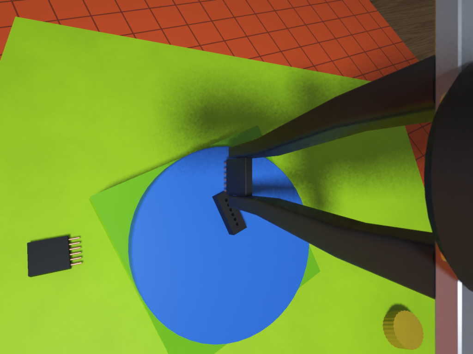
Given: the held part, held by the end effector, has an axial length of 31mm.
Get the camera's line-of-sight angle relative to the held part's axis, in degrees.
27°
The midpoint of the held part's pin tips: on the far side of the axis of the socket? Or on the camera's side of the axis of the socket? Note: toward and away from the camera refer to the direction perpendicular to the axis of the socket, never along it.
Camera's side
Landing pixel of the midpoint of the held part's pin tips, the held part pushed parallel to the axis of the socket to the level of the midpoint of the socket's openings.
(223, 177)
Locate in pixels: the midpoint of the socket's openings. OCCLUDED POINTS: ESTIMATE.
(232, 212)
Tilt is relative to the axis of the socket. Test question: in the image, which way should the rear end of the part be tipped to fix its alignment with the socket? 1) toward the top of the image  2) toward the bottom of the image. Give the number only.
1
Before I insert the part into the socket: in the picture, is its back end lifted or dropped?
Dropped
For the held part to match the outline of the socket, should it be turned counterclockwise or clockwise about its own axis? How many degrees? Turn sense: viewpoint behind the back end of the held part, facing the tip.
Counterclockwise, 24°
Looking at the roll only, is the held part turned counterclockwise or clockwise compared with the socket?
Clockwise
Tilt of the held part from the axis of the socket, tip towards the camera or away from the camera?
Towards
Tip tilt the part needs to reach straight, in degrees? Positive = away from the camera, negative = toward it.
+2°
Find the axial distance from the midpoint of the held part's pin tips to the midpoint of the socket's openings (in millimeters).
1 mm
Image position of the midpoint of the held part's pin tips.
(224, 177)
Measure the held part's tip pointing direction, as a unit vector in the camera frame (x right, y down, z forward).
[-0.48, 0.00, 0.88]
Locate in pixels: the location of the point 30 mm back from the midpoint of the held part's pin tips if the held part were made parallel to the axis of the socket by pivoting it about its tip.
(246, 171)
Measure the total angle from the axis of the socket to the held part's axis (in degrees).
6°
